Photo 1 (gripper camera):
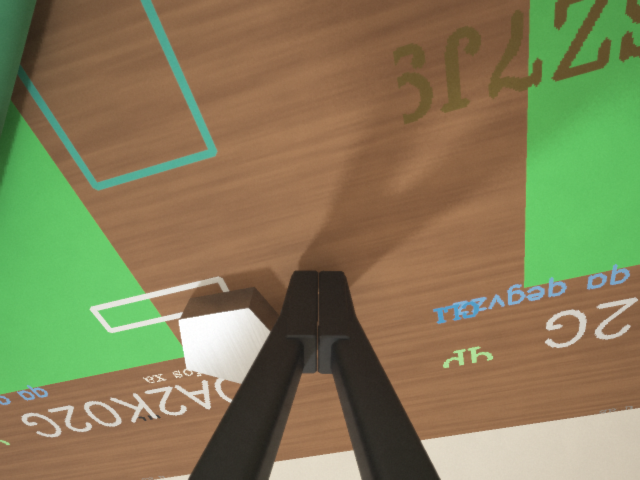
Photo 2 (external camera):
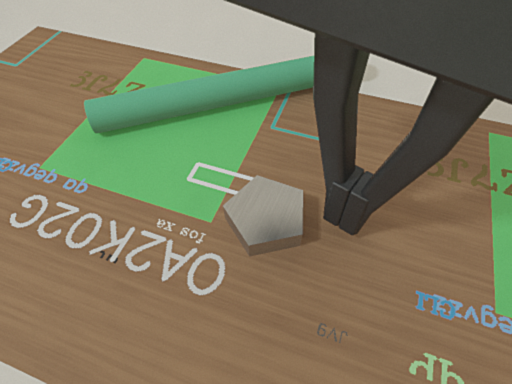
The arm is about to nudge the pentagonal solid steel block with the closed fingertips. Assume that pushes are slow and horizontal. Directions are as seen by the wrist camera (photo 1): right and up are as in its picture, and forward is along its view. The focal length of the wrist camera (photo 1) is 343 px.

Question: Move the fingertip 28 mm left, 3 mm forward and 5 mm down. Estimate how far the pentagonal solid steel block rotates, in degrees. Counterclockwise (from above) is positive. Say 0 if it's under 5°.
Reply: 30
